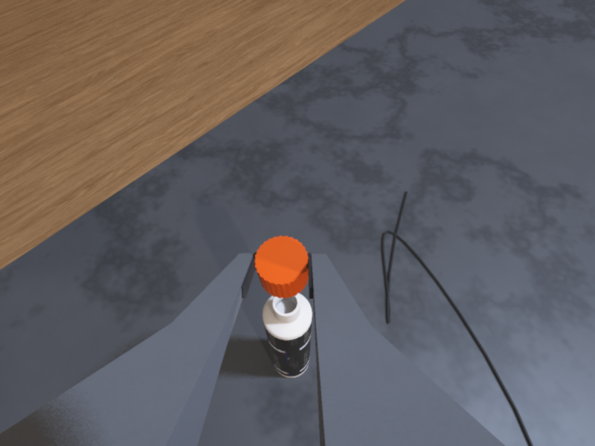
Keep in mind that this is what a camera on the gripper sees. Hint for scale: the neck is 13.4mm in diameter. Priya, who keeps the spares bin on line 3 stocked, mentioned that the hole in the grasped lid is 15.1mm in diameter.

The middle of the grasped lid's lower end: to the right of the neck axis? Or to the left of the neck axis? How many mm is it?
Right, 0.3 mm
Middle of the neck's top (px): (286,302)
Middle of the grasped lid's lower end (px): (284,274)
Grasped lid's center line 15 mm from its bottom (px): (281,259)
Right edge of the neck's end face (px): (299,301)
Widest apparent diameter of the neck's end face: 28 px
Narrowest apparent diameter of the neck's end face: 26 px
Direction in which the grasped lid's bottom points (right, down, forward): [0.06, 0.51, 0.86]
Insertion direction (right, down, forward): [0.02, 0.56, 0.83]
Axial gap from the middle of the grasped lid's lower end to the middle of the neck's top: 28.8 mm
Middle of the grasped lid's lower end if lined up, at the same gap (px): (283,276)
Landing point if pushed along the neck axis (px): (286,301)
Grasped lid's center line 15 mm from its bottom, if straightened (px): (282,257)
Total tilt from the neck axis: 4 degrees
